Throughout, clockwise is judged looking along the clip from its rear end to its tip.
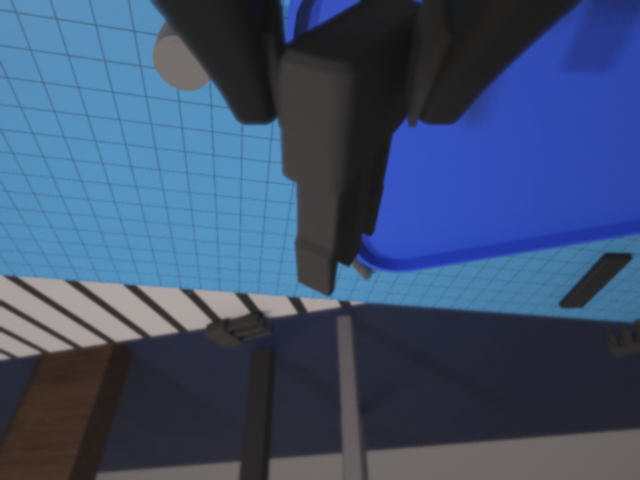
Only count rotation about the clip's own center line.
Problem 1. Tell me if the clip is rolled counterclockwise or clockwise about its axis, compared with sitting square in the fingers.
clockwise
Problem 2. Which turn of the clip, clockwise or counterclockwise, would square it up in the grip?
counterclockwise
